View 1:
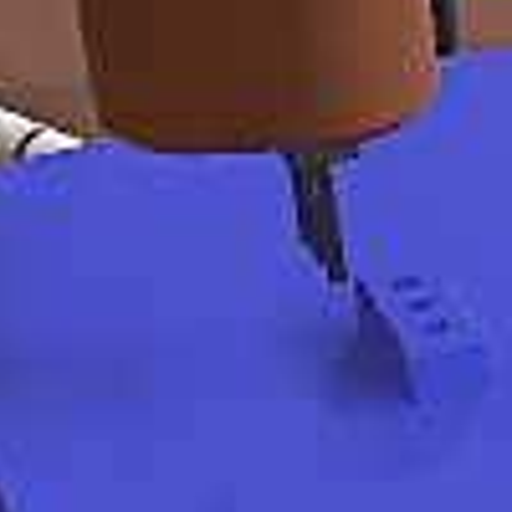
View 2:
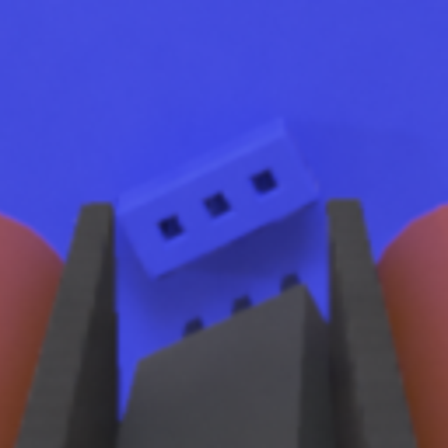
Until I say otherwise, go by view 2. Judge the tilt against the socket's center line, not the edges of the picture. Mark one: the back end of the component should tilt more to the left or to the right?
right
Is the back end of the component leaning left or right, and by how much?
Left, 3°
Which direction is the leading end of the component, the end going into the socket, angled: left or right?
right
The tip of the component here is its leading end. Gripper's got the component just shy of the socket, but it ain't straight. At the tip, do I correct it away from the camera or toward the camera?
Away
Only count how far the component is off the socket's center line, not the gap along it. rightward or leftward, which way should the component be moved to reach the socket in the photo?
leftward
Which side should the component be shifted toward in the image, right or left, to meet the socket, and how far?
Left, 2 mm
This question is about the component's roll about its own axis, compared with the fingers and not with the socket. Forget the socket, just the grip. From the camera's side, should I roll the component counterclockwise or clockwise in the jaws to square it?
clockwise
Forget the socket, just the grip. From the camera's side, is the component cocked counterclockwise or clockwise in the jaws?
counterclockwise
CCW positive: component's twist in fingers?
+26°
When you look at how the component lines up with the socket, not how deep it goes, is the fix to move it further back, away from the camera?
No
